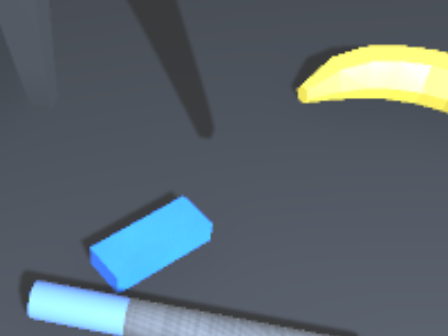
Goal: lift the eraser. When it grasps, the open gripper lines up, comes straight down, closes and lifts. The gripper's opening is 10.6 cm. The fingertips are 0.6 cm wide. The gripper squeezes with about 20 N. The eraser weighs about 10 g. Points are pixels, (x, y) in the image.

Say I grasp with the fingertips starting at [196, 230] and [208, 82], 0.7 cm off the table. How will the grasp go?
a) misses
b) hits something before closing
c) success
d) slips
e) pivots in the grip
b
